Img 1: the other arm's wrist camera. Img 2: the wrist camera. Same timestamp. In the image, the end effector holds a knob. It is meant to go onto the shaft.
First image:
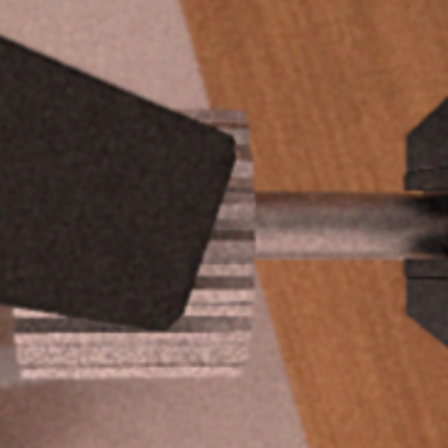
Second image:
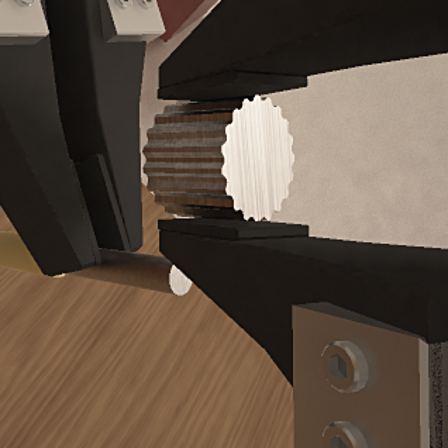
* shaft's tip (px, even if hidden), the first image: [225, 224]
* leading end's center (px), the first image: [240, 243]
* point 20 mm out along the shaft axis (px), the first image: [35, 223]
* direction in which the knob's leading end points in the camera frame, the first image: [0.99, 0.00, 0.15]
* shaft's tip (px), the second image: [181, 276]
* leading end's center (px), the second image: [181, 159]
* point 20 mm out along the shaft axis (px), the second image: [267, 290]
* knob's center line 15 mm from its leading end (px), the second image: [245, 159]
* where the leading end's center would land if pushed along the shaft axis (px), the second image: [176, 159]
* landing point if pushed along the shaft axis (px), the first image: [254, 243]
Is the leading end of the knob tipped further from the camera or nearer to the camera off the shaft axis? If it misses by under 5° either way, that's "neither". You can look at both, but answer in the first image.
neither
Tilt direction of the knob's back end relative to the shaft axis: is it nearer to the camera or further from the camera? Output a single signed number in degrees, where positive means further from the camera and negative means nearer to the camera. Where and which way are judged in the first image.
1
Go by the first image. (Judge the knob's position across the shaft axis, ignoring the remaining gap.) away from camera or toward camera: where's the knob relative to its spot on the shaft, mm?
toward camera, 23.9 mm
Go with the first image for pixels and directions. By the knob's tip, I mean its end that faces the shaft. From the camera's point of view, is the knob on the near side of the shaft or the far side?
The near side.
